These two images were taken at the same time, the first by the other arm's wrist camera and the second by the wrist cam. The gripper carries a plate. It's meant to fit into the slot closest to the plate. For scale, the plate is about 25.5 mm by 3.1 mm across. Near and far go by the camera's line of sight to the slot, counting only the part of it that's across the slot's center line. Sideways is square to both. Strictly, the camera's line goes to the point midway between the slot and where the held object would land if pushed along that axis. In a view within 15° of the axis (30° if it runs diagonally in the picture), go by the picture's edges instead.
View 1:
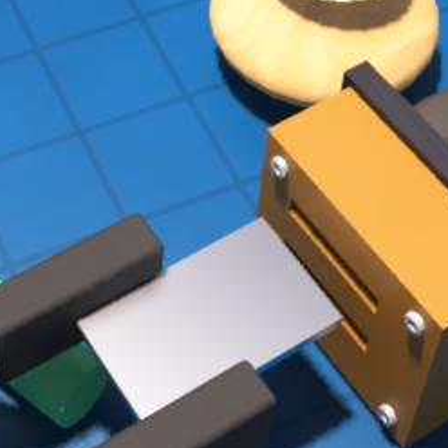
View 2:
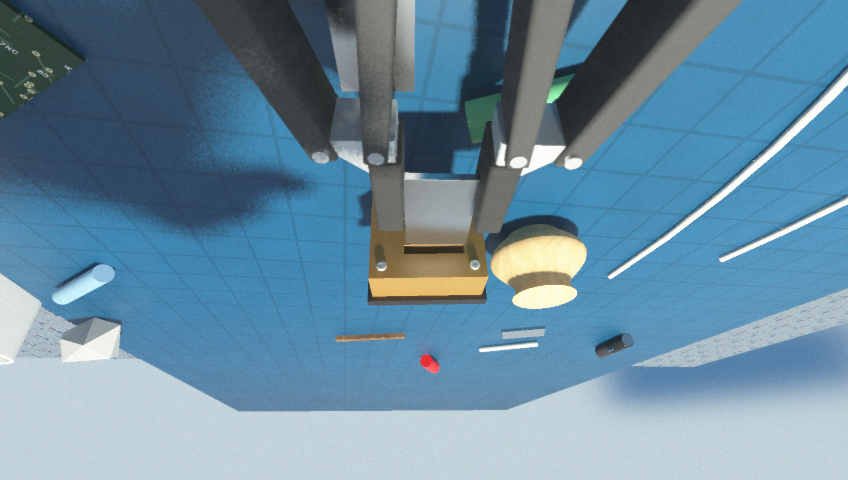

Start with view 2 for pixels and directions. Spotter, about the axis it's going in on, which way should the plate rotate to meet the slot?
Counterclockwise
